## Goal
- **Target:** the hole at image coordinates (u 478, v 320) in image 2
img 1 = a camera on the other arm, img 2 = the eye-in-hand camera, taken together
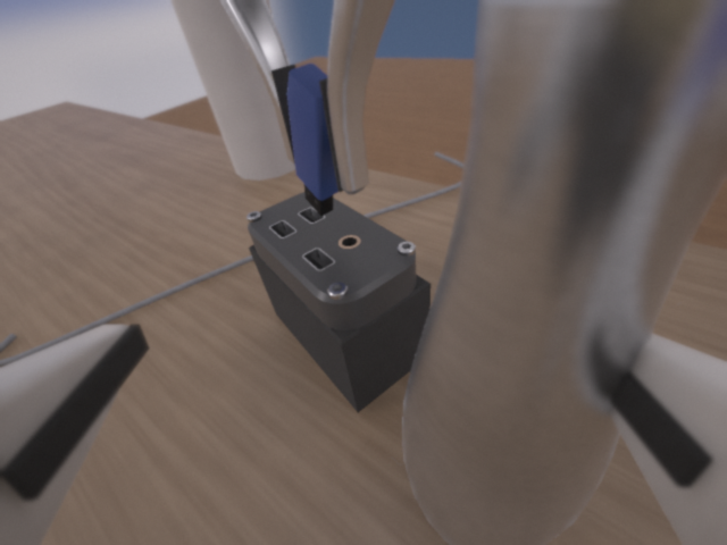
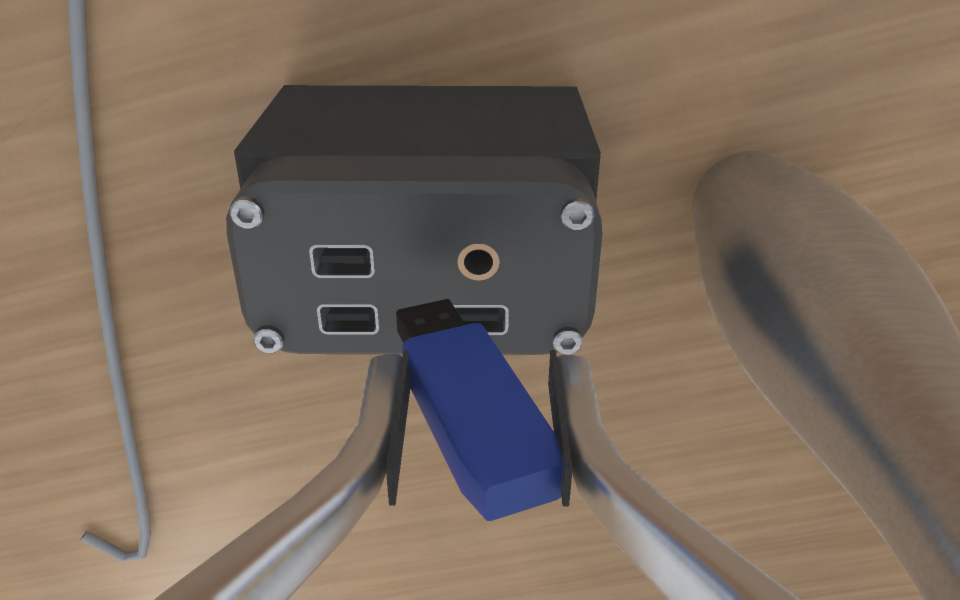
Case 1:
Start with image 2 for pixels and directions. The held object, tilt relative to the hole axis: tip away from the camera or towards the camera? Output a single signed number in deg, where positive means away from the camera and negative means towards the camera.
-2

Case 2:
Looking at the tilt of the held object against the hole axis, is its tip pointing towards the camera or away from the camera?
Towards

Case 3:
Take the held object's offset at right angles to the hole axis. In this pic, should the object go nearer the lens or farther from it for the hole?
Farther

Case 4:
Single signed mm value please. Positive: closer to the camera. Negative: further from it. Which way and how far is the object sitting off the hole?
9.2

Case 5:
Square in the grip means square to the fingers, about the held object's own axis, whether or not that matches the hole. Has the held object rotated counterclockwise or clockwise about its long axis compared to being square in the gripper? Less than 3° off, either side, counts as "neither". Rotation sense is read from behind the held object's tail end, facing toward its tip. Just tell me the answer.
neither
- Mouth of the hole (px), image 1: (318, 259)
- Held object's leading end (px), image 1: (319, 204)
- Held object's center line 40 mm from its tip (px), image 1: (315, 98)
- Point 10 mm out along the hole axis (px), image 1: (312, 235)
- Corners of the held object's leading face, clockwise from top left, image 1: (304, 198), (317, 191), (334, 210), (321, 217)
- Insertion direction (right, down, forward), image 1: [0.12, 0.74, 0.67]
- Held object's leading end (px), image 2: (423, 315)
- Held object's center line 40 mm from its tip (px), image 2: (511, 469)
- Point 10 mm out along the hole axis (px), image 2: (478, 348)
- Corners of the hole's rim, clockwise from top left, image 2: (450, 307), (505, 307), (505, 332), (451, 332)
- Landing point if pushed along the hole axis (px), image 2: (427, 278)
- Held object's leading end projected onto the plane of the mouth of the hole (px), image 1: (326, 235)
